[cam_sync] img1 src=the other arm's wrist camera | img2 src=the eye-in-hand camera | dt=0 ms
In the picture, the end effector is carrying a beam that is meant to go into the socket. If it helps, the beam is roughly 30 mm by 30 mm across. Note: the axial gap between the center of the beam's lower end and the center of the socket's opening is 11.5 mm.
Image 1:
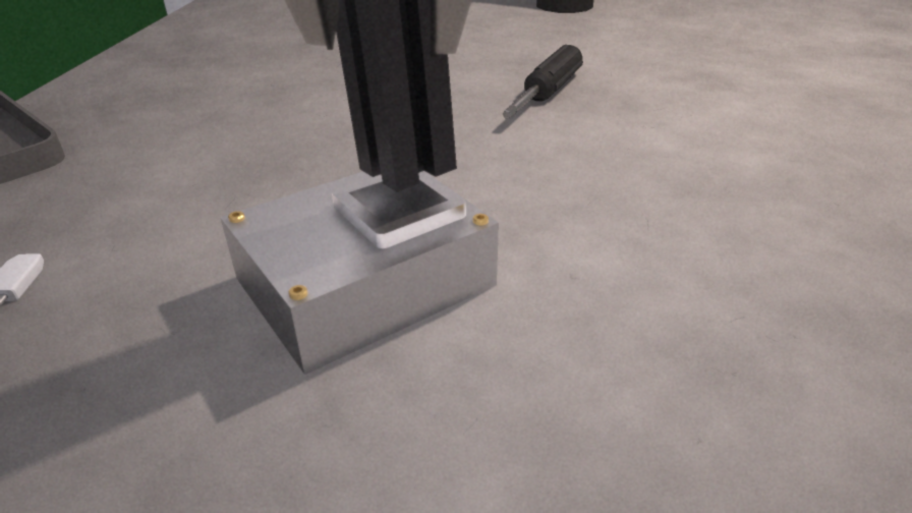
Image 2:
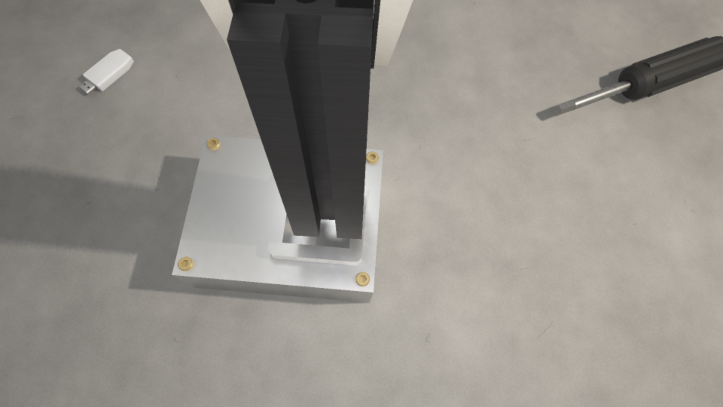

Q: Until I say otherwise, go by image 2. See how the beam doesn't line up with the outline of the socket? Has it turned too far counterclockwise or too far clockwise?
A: counterclockwise
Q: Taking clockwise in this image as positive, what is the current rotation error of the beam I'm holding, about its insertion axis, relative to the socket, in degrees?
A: -2°
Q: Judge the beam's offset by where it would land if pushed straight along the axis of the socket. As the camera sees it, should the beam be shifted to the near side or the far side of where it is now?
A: the far side
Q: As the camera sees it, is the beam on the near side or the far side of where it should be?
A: the near side
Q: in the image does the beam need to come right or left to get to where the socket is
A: left
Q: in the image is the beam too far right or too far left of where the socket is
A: too far right
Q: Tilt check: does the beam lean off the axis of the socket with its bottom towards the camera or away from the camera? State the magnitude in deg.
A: Towards, 4°
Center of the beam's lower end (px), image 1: [407, 169]
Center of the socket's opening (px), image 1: [398, 196]
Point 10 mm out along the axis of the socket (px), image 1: [396, 175]
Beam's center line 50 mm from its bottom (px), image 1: [392, 50]
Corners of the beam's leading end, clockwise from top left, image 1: [359, 169], [417, 148], [456, 168], [397, 192]
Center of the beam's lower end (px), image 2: [330, 206]
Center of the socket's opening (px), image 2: [319, 213]
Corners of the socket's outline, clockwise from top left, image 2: [291, 181], [354, 186], [349, 248], [282, 242]
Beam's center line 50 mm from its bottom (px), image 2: [323, 146]
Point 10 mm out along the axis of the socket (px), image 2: [318, 206]
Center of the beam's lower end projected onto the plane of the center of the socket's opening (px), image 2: [331, 215]
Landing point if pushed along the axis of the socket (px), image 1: [409, 192]
